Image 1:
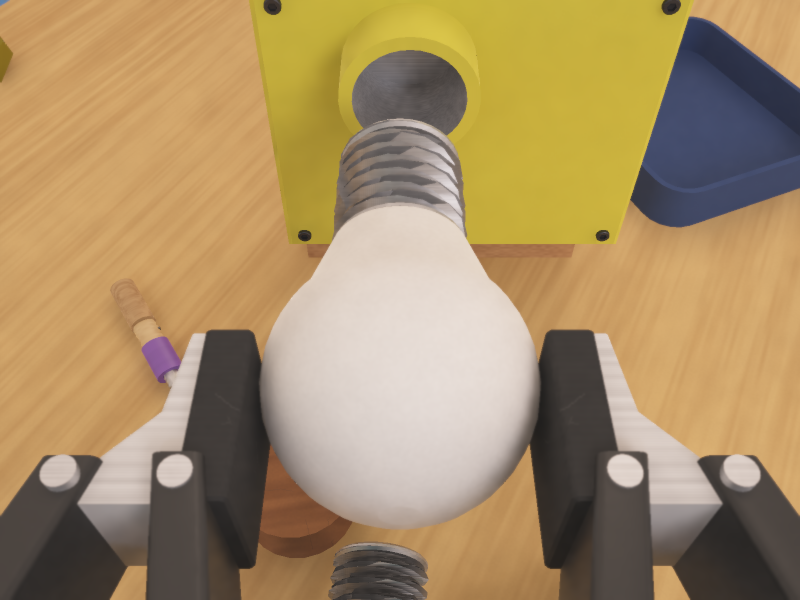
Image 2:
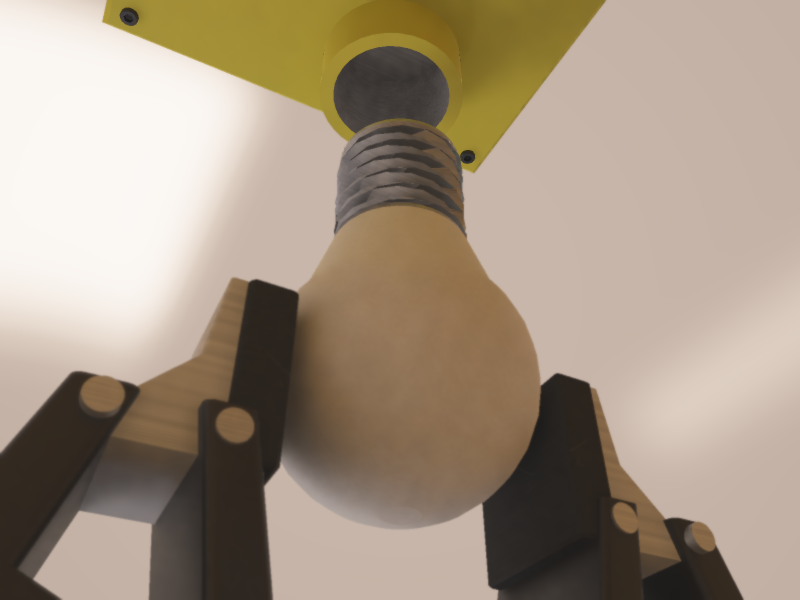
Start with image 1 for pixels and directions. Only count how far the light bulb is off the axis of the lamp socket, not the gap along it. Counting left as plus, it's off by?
2 mm

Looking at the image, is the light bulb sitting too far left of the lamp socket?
Yes

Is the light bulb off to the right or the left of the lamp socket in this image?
The left
